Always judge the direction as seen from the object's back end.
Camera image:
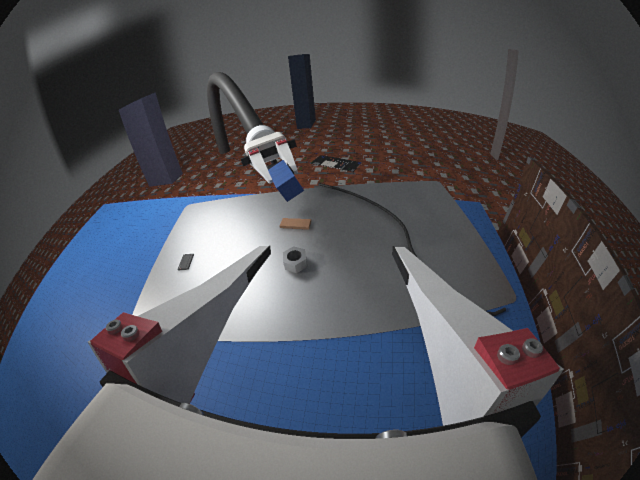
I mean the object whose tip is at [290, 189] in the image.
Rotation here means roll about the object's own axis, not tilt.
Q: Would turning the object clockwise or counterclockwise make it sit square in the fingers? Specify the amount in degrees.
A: Counterclockwise, 16.0°
